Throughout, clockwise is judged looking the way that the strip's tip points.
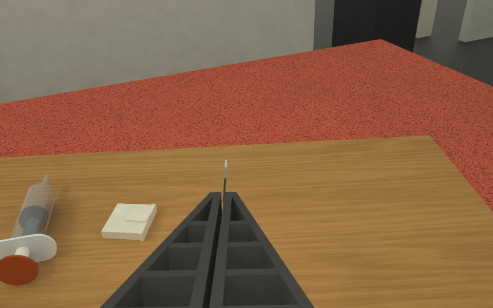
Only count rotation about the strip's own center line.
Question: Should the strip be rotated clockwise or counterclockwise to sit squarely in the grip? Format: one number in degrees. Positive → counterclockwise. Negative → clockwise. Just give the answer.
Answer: 5
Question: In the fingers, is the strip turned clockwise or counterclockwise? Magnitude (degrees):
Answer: Clockwise, 5°
